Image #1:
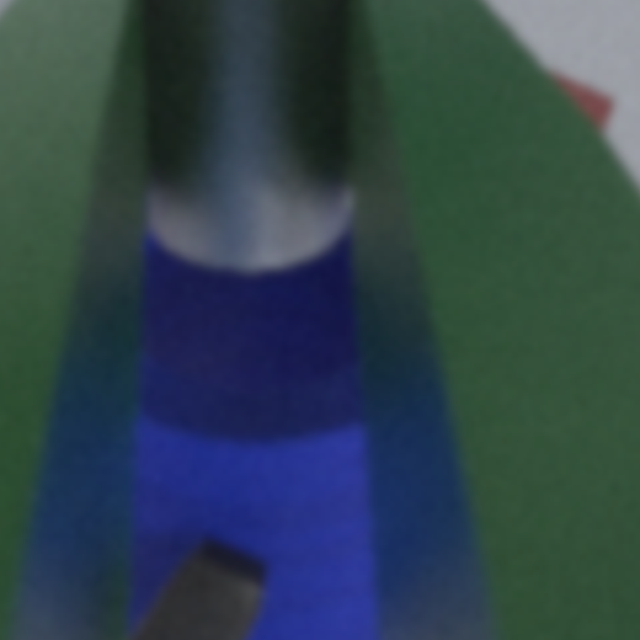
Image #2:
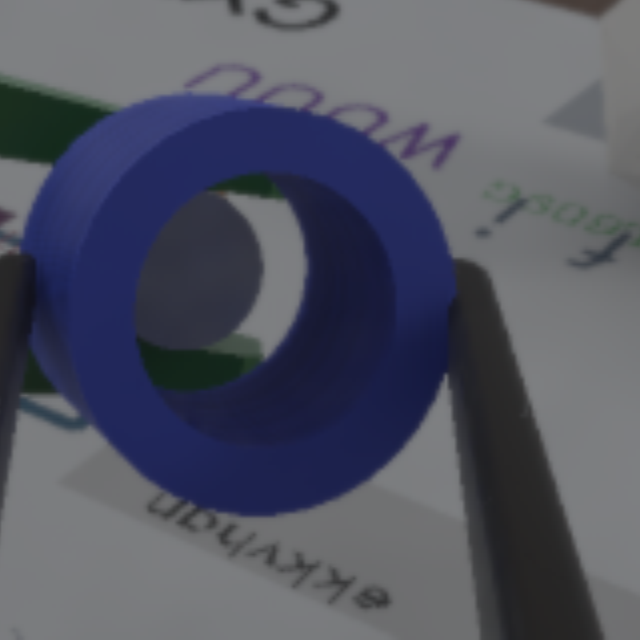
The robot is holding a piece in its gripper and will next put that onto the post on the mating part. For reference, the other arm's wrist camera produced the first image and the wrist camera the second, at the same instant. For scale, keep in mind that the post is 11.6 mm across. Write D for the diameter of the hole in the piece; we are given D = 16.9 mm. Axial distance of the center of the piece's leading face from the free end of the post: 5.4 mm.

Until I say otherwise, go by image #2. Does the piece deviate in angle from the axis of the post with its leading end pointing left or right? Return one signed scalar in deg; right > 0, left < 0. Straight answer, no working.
-9
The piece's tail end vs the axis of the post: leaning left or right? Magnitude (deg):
right, 9°
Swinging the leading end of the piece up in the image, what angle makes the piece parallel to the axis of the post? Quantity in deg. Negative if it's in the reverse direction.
-1
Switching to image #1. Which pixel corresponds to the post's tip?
x=248, y=212
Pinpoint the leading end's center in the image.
x=257, y=289
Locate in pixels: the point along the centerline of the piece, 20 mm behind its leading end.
x=262, y=517
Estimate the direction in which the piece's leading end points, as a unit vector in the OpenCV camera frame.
[-0.04, -0.80, -0.59]
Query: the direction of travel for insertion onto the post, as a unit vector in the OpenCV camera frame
[-0.03, -0.89, -0.46]
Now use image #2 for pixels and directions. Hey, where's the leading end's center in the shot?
x=191, y=269
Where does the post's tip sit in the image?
x=184, y=268
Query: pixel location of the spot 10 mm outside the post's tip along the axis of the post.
x=194, y=283
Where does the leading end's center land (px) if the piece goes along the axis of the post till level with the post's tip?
x=185, y=261
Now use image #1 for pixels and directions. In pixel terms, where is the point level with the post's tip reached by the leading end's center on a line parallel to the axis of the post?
x=257, y=212
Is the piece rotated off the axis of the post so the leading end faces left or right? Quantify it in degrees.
0°
